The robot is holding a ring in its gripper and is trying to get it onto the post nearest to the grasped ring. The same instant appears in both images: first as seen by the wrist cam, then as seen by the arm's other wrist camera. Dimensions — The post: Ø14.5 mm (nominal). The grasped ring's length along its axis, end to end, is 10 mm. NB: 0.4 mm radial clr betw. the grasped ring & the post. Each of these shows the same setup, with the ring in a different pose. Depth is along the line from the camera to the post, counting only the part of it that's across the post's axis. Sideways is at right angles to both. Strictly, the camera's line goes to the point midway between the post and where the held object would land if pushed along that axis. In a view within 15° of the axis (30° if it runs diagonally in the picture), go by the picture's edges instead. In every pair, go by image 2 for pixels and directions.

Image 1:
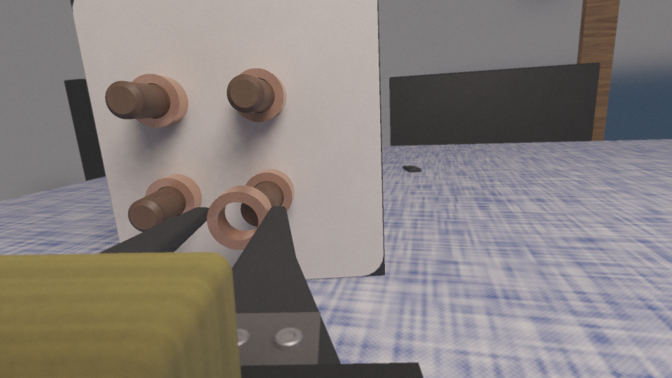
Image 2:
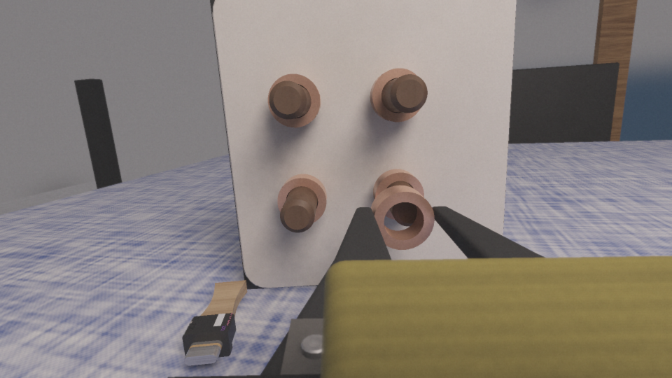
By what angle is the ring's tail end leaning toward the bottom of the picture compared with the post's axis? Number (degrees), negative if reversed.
1
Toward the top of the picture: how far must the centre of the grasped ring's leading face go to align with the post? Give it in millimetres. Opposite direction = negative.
0
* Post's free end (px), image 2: (410,211)
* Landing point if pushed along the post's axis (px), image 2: (398,212)

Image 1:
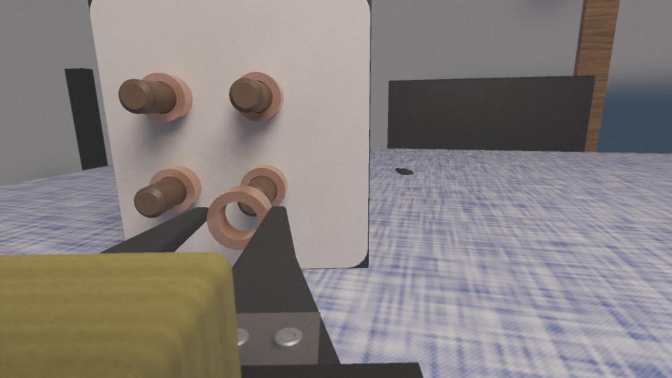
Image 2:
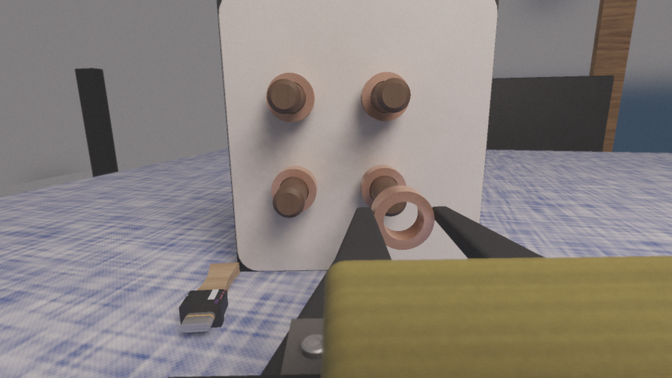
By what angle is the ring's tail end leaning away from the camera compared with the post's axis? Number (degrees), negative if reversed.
0
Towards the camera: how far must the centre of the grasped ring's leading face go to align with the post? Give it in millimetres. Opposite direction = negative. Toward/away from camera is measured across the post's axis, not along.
0
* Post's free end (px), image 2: (391,202)
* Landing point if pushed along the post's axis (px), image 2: (392,202)

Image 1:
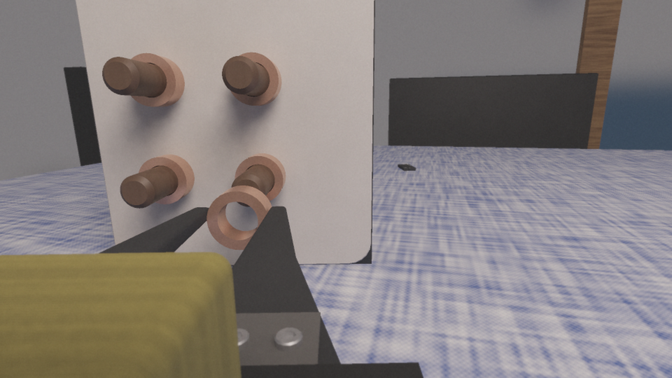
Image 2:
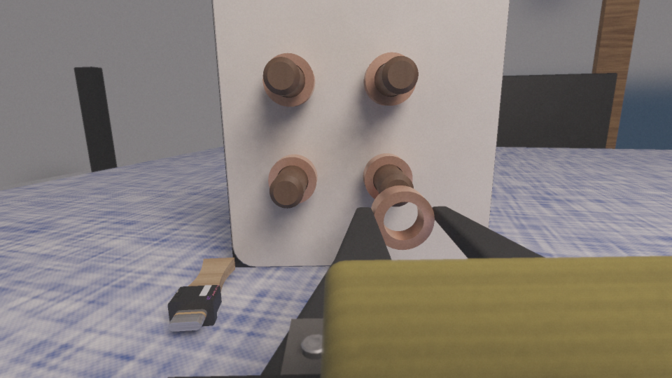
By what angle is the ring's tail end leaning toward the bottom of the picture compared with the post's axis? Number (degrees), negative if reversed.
0
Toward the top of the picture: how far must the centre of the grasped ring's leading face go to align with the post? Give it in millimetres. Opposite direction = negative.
8
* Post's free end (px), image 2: (397,191)
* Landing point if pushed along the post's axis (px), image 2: (396,209)

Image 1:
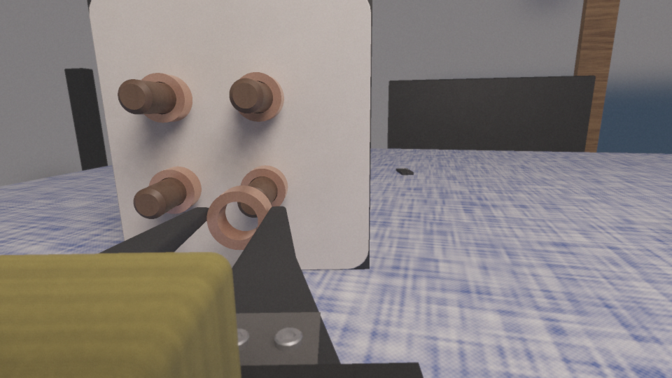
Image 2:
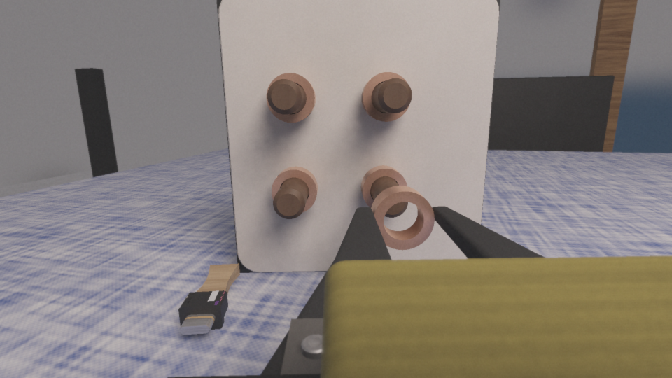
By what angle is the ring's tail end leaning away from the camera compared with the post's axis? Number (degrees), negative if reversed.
0
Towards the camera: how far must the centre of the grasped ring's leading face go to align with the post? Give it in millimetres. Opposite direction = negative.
0
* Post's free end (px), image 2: (393,203)
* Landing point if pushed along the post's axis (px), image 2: (393,203)

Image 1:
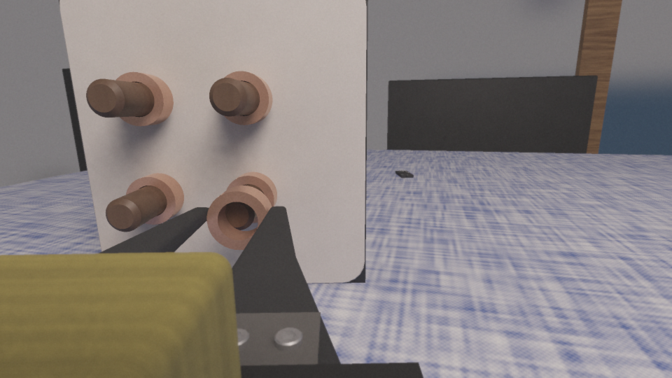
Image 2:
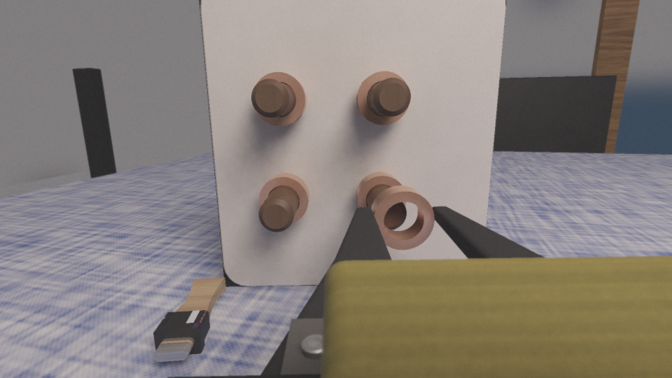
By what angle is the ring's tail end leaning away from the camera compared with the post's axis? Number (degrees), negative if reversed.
0
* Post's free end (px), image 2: (390,215)
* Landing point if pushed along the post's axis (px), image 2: (398,213)

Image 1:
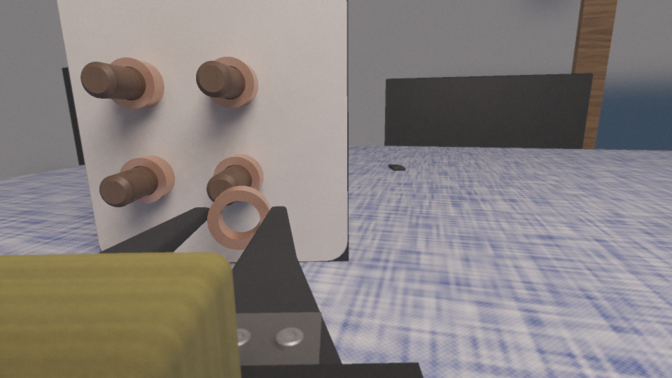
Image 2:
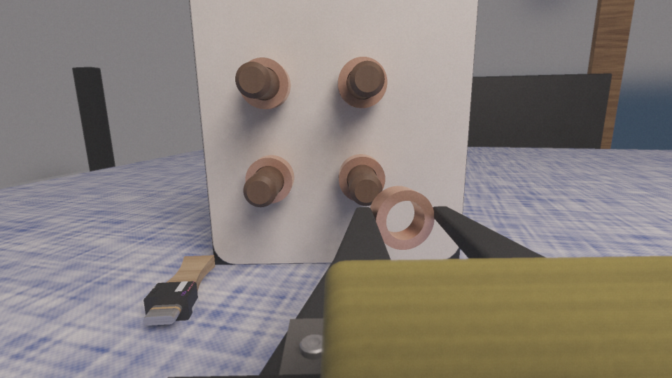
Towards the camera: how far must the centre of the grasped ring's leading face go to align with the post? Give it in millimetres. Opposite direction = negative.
11
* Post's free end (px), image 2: (366,191)
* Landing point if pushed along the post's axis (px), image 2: (391,206)
